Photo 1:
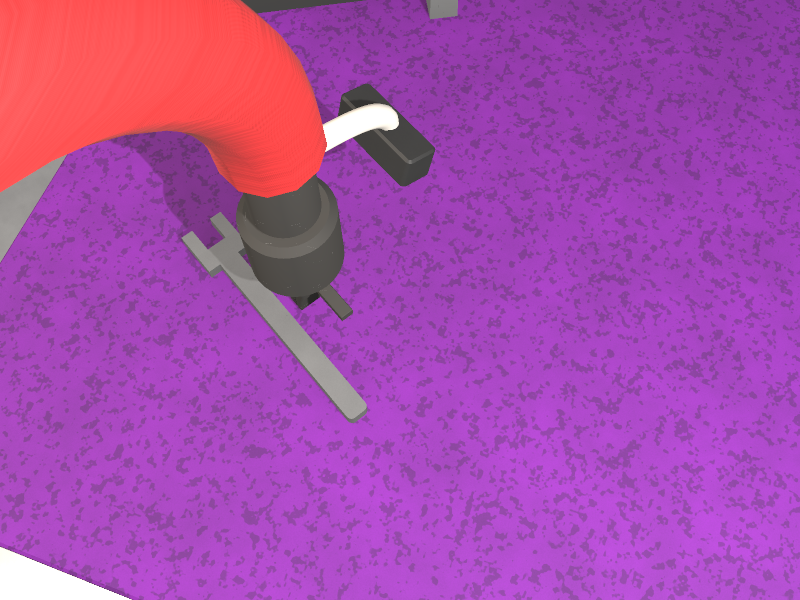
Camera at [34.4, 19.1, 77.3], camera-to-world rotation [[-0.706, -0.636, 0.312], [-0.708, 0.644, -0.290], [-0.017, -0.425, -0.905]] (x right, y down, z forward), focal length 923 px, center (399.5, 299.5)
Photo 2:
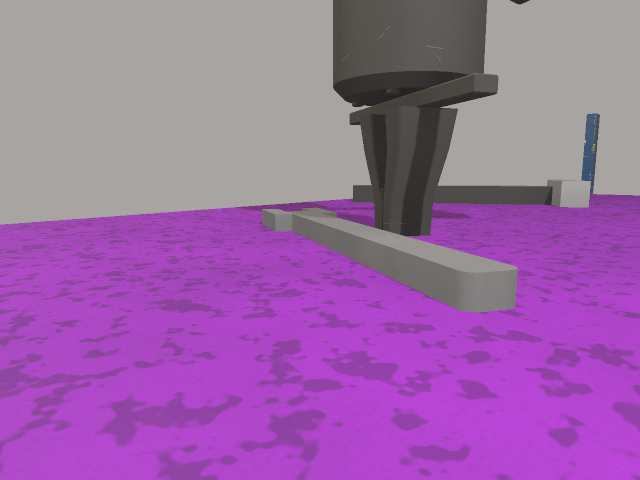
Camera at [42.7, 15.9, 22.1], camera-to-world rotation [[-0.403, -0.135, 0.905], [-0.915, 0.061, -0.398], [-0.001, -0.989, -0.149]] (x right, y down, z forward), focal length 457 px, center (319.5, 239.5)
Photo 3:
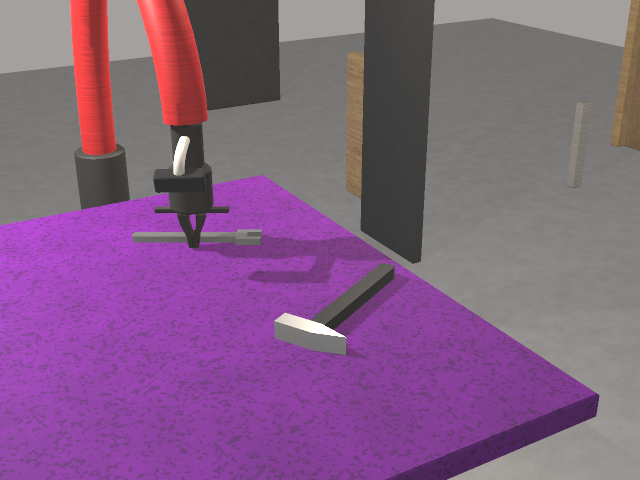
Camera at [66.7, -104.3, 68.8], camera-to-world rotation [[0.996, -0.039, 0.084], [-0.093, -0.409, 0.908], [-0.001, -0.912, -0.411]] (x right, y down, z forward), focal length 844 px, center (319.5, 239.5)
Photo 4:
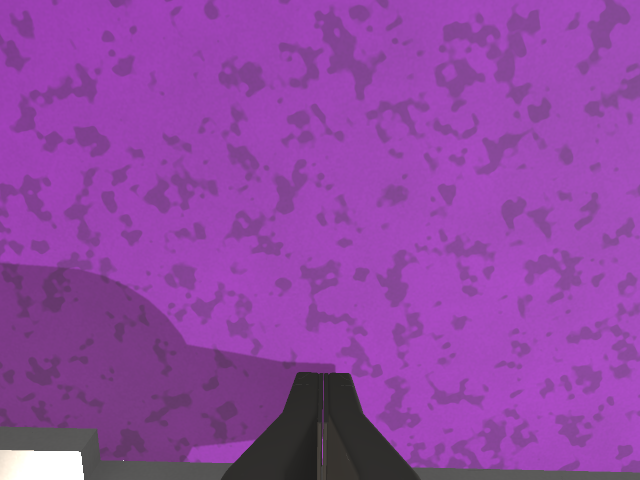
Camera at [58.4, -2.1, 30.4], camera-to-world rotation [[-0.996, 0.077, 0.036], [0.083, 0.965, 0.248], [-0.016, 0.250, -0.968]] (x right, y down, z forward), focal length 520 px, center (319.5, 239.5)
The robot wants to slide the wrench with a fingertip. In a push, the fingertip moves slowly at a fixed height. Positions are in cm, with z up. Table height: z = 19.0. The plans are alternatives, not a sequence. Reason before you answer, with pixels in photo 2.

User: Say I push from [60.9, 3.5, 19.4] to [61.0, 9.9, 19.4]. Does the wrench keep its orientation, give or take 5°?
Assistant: Center of mass: [338, 233]
Path: [404, 228] to [277, 235]
Looking along the push, its line passes 0.8 cm right of the center of mass.
Pushing on the right turns it counterclockwise.
Answer: No

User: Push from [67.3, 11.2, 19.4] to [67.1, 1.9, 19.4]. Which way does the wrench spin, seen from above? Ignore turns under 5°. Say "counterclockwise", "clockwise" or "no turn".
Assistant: Center of mass: [338, 233]
Path: [216, 222] to [369, 215]
Looking along the push, its line passes 7.0 cm left of the center of mass.
Pushing on the left turns it clockwise.
Answer: clockwise
